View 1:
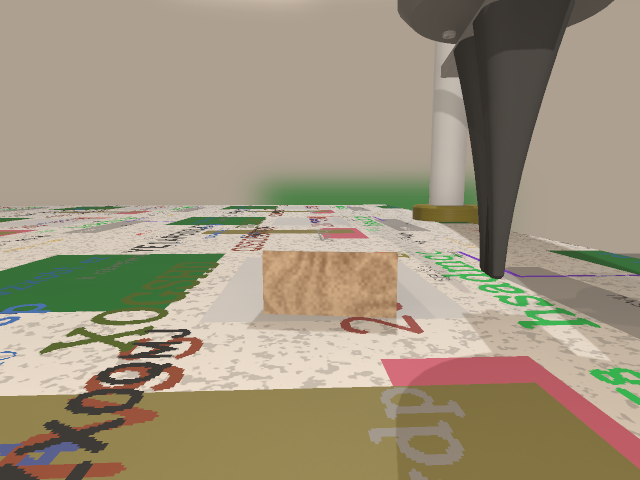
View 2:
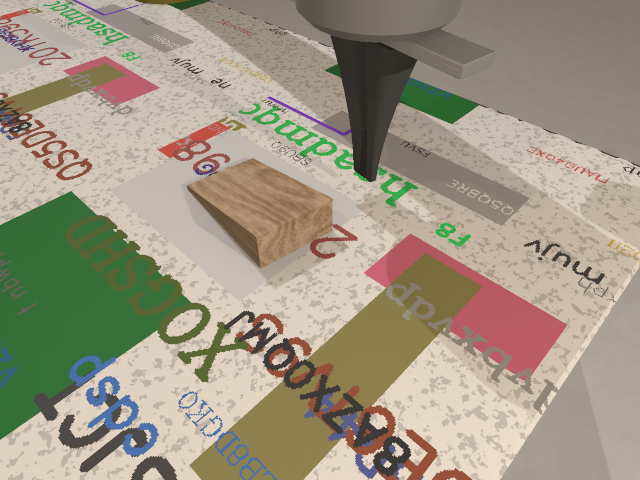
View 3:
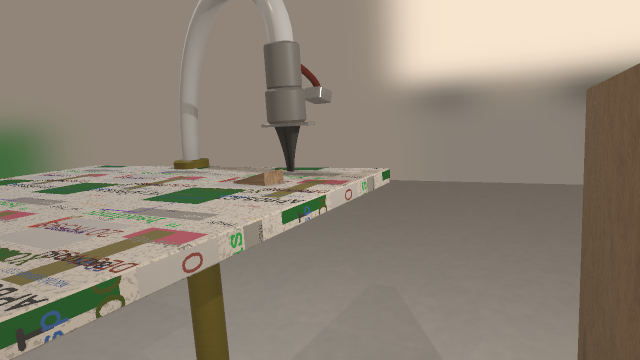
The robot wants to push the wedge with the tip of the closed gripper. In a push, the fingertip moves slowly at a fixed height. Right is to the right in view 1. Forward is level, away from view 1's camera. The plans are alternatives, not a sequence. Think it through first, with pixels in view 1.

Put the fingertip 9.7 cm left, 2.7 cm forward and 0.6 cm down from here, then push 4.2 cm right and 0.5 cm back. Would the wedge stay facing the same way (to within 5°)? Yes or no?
Center of mass: [334, 275]
Path: [242, 274] to [340, 277]
The line of the push goes through the center of mass.
That leaves almost no lever to turn it.
Answer: Yes

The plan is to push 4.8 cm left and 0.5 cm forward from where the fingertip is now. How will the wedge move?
Center of mass: [334, 275]
Path: [491, 274] to [361, 271]
Looking along the push, its line passes 1.7 cm left of the center of mass.
Pushing on the left turns it clockwise.
Answer: It slides, and turns clockwise by about 10° (seen from above).

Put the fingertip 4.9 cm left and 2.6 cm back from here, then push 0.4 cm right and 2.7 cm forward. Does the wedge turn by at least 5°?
Center of mass: [334, 275]
Path: [366, 292] to [367, 272]
Looking along the push, its line passes 1.4 cm right of the center of mass.
Pushing on the right turns it counterclockwise.
Answer: Yes.

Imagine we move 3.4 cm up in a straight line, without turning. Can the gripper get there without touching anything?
Path of the gripper's tip: [491, 274] to [496, 181]
Height above the table: 1.3 cm to 4.7 cm
Nothing is in the way.
Answer: Yes

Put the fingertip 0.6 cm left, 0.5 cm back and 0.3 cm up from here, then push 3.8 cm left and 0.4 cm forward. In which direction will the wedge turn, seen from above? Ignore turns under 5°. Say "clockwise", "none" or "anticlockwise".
Center of mass: [334, 275]
Path: [481, 268] to [371, 266]
Looking along the push, its line passes 2.3 cm left of the center of mass.
Pushing on the left turns it clockwise.
Answer: clockwise

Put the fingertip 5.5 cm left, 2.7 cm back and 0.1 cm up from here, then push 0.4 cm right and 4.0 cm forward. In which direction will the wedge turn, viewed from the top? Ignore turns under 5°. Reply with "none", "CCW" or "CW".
Center of mass: [334, 275]
Path: [347, 290] to [350, 265]
Looking along the push, its line passes 0.7 cm right of the center of mass.
Pushing on the right turns it counterclockwise.
Answer: CCW

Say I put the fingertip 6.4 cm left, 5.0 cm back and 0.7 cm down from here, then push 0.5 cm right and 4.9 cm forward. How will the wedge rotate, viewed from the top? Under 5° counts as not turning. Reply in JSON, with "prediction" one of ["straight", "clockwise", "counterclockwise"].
Center of mass: [334, 275]
Path: [314, 347] to [329, 294]
The line of the push goes through the center of mass.
That leaves almost no lever to turn it.
Answer: {"prediction": "straight"}

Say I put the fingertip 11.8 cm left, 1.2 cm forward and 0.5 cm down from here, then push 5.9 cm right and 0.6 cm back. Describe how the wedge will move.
Center of mass: [334, 275]
Path: [182, 281] to [331, 285]
Looking along the push, its line passes 1.7 cm right of the center of mass.
Pushing on the right turns it counterclockwise.
Answer: It slides, and turns counterclockwise by about 20° (seen from above).
